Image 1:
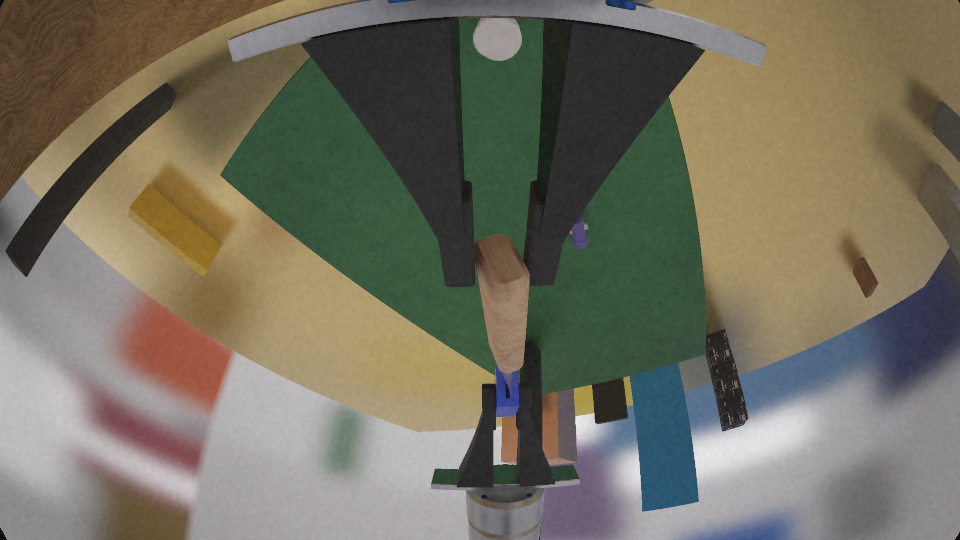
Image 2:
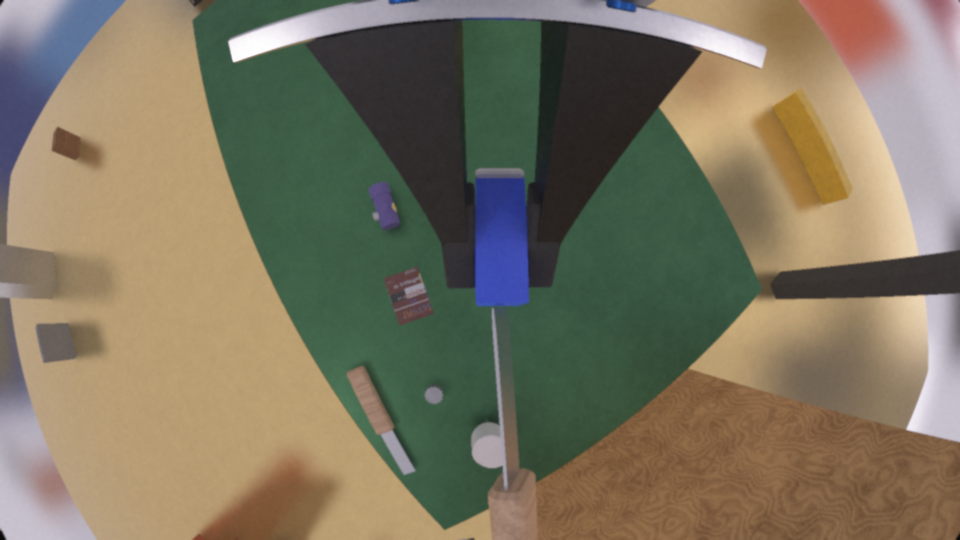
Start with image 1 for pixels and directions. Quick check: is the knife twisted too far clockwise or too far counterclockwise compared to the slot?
counterclockwise
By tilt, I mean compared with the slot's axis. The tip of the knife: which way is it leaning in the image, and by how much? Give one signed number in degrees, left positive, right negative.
-4°
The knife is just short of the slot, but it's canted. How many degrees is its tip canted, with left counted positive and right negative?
-4°
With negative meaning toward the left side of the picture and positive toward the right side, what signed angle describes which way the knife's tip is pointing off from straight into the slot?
+4°
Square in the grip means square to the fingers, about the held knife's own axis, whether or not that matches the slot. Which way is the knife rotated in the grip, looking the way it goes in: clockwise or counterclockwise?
counterclockwise
